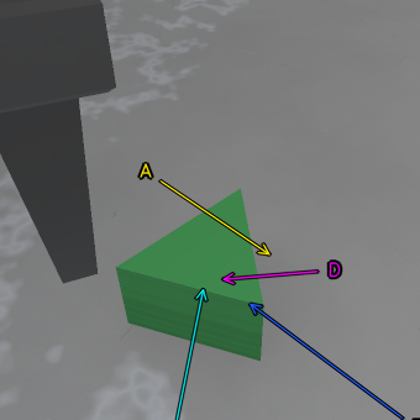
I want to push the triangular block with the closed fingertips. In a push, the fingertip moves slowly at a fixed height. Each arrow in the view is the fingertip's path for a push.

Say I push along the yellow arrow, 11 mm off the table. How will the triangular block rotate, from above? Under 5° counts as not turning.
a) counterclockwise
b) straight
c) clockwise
c
